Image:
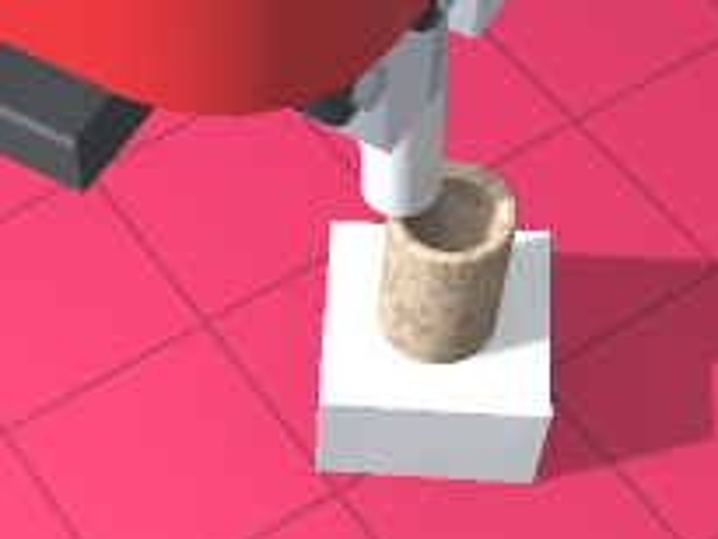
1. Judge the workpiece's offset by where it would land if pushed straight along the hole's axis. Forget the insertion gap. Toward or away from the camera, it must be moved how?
Toward the camera
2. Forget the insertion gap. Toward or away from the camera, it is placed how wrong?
Too far away from the camera
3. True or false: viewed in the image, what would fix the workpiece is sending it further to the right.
True
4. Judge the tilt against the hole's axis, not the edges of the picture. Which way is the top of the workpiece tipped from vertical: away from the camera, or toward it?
toward
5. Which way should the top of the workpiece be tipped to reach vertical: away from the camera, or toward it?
away
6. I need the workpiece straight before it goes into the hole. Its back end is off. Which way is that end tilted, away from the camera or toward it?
Toward the camera.
